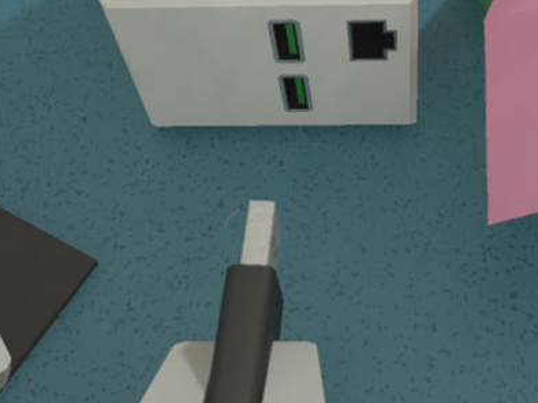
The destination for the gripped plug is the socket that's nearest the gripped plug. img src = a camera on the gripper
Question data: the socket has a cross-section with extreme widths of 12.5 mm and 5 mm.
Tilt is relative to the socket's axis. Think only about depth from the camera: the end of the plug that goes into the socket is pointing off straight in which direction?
Toward the camera

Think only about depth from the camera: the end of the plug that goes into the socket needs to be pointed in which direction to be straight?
Away from the camera

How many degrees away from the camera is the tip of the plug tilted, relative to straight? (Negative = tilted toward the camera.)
-5°
